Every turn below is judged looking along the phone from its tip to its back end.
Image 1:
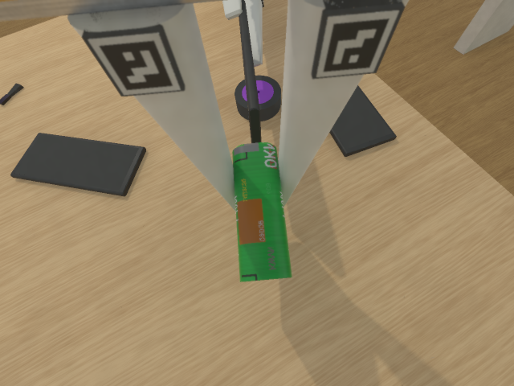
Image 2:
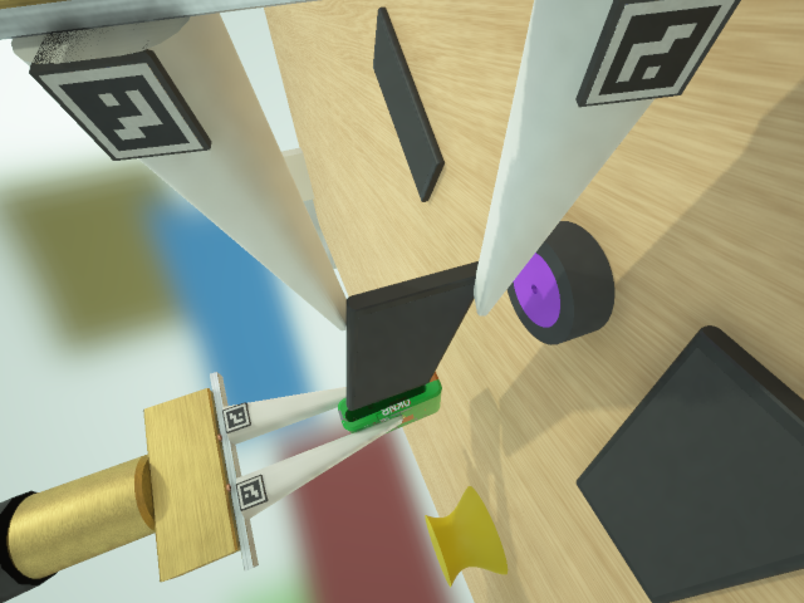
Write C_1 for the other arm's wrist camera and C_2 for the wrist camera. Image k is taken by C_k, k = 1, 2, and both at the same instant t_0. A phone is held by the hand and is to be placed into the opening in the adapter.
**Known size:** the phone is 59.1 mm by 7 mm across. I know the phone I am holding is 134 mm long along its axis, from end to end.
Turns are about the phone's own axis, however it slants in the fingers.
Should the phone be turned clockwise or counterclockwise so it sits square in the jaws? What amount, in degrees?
Counterclockwise, 17.2 degrees
